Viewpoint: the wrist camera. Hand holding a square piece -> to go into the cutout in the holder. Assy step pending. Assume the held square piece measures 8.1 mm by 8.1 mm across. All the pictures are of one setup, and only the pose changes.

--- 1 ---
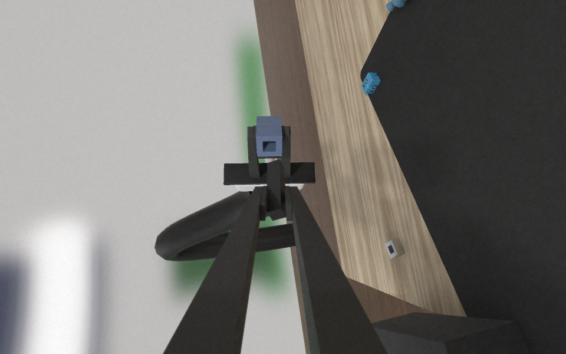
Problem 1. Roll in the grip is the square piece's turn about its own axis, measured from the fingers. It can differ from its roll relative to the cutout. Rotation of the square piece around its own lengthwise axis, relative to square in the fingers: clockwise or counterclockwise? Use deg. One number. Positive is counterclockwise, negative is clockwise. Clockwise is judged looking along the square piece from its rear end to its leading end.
23
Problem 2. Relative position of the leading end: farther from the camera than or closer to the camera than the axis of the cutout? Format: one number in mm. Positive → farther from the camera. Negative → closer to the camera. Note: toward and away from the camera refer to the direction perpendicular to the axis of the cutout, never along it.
-2.6
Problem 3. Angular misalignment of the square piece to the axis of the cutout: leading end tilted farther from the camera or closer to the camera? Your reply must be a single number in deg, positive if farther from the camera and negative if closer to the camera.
-2
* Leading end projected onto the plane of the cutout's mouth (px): (274, 143)

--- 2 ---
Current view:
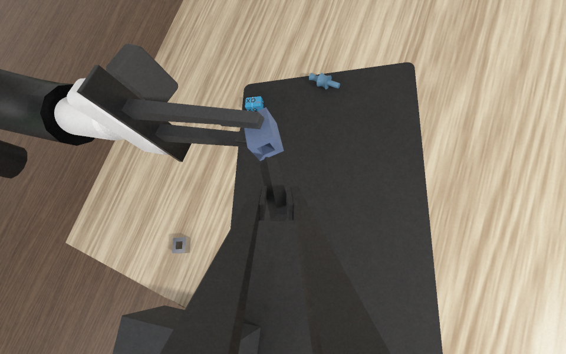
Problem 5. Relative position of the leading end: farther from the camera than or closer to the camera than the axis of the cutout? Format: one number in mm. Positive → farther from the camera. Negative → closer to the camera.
-1.5
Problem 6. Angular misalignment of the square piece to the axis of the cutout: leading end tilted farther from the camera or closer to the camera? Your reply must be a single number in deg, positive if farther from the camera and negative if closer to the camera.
1
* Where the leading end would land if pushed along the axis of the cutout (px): (265, 147)

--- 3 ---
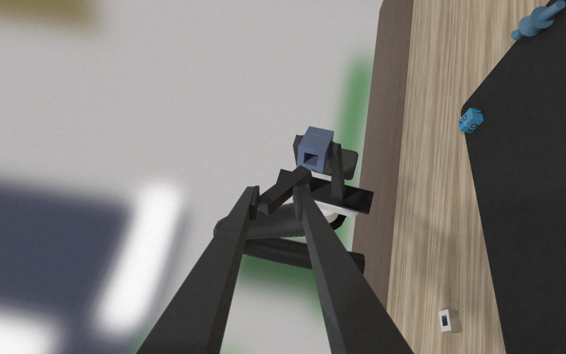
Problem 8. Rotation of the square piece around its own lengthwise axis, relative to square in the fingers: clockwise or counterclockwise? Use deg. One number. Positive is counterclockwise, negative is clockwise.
0
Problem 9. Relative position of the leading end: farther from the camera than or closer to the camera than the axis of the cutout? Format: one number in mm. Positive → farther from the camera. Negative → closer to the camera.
1.5
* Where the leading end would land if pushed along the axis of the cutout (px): (310, 161)

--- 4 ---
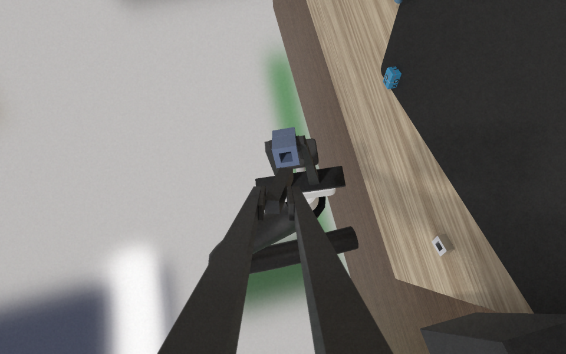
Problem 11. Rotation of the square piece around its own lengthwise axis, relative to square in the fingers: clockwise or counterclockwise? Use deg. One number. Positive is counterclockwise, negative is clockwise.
4
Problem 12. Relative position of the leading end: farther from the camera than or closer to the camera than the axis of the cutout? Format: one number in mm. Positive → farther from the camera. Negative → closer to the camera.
-7.2
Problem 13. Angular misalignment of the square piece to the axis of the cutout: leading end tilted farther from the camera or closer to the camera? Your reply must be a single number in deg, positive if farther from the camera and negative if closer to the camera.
13
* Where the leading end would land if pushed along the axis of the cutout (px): (285, 149)

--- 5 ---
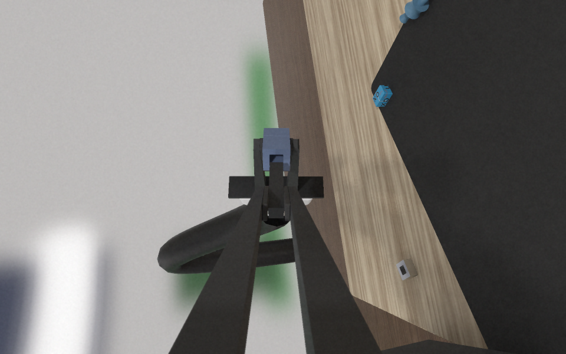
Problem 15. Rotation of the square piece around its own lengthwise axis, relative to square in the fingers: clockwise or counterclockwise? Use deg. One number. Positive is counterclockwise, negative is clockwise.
0
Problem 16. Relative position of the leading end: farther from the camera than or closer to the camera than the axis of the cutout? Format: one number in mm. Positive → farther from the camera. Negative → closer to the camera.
0.0
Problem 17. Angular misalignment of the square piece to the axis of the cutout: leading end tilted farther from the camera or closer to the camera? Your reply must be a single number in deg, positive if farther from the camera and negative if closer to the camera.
0
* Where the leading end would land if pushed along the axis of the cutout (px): (276, 160)
